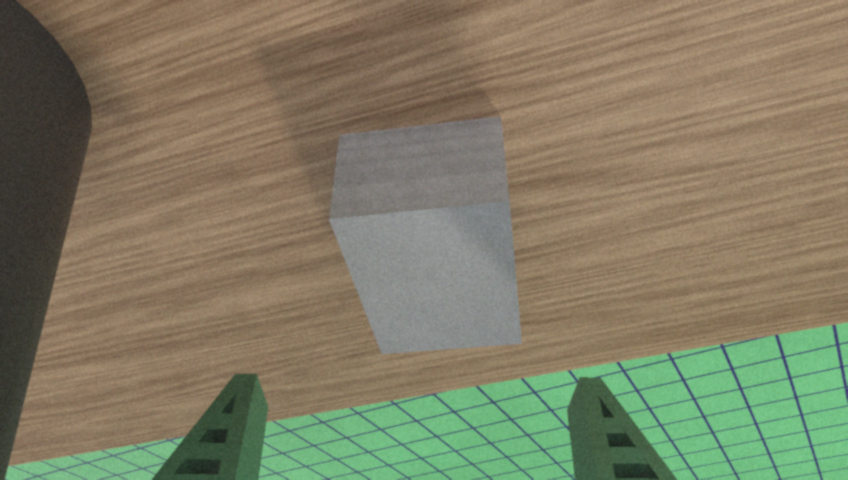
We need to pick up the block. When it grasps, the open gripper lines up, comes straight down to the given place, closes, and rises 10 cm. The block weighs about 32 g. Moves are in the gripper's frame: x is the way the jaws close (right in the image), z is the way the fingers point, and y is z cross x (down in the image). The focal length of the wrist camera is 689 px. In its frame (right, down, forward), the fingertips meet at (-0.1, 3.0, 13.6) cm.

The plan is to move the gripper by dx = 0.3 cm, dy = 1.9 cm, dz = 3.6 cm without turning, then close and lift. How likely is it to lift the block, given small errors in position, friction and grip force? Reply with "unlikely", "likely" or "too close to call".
too close to call
